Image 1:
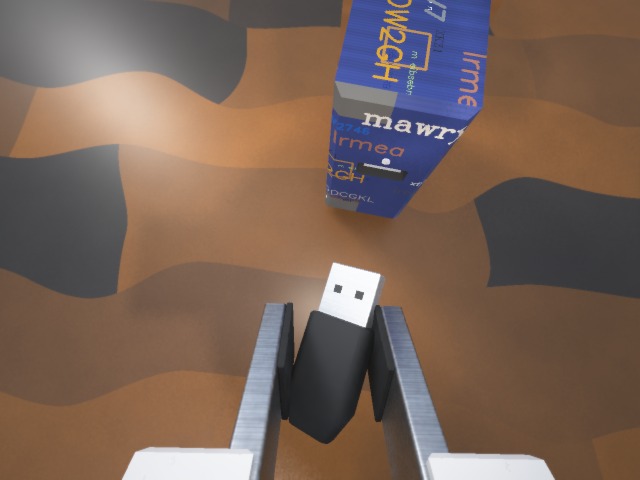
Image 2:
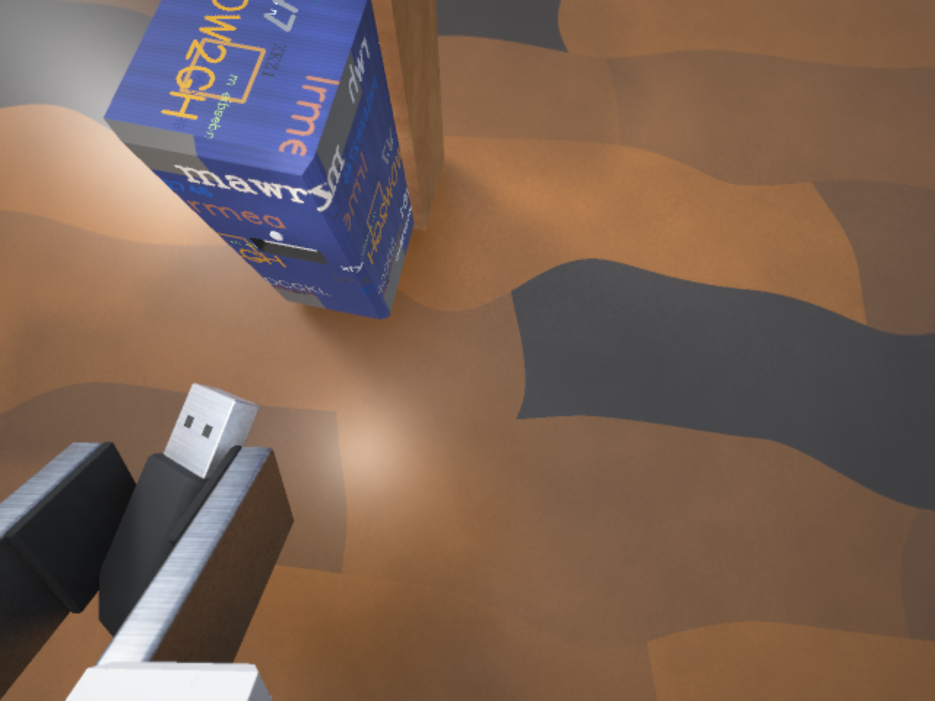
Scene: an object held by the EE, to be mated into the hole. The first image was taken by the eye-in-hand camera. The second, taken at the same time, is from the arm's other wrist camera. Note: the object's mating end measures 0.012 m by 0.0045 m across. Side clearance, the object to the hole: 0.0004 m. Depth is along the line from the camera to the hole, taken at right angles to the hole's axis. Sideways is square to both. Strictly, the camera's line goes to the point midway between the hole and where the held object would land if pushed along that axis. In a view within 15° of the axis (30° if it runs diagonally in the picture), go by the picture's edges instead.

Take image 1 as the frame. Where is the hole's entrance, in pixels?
x=381, y=172
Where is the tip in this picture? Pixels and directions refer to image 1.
x=359, y=269
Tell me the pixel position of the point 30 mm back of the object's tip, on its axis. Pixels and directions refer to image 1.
x=319, y=401
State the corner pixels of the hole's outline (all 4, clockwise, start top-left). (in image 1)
x=358, y=162, x=408, y=171, x=402, y=181, x=355, y=172
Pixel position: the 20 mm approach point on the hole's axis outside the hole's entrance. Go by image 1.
x=368, y=245
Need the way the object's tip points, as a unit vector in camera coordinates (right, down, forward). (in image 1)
[0.30, -0.94, 0.14]
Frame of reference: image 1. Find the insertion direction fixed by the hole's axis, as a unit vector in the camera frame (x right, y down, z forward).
[0.20, -0.95, 0.23]
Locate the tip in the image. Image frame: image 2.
x=226, y=393
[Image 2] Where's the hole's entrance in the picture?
x=290, y=251
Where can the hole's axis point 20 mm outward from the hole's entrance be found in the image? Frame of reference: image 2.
x=254, y=358
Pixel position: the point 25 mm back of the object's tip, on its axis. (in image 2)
x=161, y=552
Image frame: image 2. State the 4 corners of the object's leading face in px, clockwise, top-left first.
x=192, y=382, x=218, y=388, x=261, y=405, x=234, y=399
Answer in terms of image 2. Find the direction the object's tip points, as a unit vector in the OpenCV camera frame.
[0.30, -0.94, 0.14]
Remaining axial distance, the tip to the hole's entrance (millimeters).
26.7 mm
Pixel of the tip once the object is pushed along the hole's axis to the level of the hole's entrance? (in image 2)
x=277, y=244
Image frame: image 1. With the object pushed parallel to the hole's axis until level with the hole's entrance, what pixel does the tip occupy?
x=376, y=167
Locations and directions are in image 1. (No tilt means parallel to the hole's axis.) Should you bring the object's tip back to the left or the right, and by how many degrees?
The left, 6.8°
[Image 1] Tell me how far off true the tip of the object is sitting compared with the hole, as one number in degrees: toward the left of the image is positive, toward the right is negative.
-6.8°
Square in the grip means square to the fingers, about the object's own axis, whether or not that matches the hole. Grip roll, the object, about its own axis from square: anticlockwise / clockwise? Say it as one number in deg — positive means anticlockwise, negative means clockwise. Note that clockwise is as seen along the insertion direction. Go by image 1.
28.2
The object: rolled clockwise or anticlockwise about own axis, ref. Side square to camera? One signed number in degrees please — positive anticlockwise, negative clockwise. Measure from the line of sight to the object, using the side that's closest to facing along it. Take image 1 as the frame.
21.7
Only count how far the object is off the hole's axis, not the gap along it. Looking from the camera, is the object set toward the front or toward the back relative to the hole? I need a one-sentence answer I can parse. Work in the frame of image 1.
It is set toward the front.
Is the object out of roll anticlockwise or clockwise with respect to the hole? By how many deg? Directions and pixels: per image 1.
Anticlockwise, 27.2°
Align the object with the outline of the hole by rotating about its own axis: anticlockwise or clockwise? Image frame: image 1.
Clockwise
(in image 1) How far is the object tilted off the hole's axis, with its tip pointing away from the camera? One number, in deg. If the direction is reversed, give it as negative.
-4.2
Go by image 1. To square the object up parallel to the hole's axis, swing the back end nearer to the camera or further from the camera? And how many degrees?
Nearer, 4.2°
